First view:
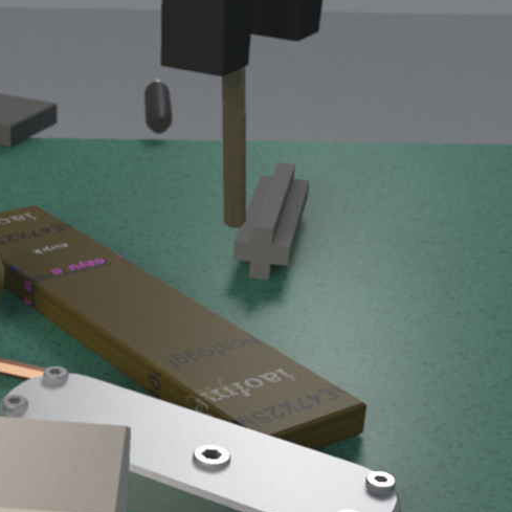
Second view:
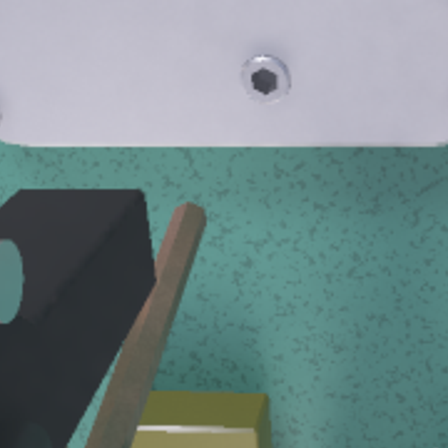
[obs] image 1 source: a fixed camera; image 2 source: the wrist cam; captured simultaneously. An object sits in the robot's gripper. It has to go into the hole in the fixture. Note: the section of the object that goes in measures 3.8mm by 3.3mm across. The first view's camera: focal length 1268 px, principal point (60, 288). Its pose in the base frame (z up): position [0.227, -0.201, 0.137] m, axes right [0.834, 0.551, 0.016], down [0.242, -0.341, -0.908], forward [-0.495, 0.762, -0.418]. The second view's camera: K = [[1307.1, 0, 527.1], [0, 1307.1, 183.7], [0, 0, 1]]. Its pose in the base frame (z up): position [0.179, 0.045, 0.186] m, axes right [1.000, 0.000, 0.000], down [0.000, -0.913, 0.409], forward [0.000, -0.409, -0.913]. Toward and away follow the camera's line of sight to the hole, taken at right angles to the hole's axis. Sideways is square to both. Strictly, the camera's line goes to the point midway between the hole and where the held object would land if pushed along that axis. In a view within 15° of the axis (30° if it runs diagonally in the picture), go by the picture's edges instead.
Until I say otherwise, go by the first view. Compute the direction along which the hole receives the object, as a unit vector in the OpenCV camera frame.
[-0.02, 0.91, 0.42]
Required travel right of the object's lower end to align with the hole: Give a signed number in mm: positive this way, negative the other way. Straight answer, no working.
-0.9
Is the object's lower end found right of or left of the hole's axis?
right
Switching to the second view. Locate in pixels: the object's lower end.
(191, 214)
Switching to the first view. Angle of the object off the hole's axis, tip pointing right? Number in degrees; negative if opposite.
4.2
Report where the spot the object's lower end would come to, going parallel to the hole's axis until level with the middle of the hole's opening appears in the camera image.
(216, 452)
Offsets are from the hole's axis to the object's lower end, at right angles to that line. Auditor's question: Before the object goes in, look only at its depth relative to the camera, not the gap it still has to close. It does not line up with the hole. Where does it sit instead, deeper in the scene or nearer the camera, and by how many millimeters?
Deeper in the scene, 0.7 mm
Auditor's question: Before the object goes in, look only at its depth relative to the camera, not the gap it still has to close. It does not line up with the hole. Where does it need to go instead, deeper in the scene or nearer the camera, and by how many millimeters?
Nearer the camera, 0.7 mm
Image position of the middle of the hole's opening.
(211, 454)
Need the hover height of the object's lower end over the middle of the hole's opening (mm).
45.8
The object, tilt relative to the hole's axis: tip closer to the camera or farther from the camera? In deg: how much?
9.5° farther
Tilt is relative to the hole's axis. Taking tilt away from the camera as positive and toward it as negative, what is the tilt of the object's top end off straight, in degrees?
-9.5°
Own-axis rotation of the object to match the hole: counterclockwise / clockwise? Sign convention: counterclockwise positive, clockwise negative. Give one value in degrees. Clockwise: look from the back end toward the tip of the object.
0.0
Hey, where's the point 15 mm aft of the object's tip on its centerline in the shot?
(234, 145)
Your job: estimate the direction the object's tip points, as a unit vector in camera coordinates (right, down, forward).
[0.08, 0.83, 0.55]
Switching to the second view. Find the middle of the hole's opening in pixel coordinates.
(264, 81)
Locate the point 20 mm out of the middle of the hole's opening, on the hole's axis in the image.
(235, 134)
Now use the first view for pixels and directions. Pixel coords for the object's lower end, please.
(234, 223)
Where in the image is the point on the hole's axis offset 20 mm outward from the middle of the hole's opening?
(219, 358)
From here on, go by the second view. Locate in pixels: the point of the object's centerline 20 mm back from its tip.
(148, 335)
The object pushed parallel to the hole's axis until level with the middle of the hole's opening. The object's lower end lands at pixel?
(267, 74)
